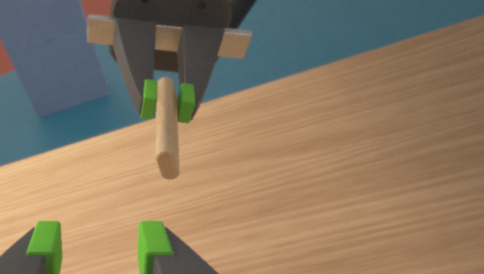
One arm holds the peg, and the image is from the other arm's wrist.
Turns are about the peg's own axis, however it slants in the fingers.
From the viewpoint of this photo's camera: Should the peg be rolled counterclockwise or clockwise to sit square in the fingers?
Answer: Clockwise

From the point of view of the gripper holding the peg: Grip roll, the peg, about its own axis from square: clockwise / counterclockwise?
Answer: Clockwise
